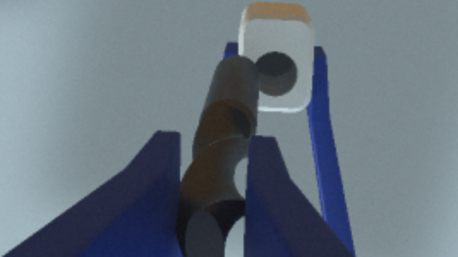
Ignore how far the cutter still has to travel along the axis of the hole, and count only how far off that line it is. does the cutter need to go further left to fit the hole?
no
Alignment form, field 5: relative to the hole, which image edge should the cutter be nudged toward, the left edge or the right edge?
Right edge
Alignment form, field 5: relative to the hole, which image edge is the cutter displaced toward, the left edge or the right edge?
Left edge
